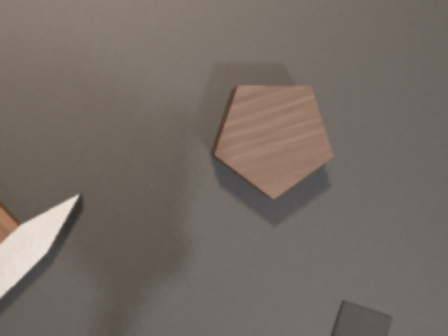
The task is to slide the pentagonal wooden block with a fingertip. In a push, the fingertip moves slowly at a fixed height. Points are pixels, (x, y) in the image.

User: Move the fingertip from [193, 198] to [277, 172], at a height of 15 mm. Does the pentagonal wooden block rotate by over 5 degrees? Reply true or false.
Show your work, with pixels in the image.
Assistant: In the image, it goes mostly right.
The center of mass is at [269, 136].
The push's line passes below the center of mass.
Pushing right, below the center of mass, turns it counterclockwise.
Answer: true
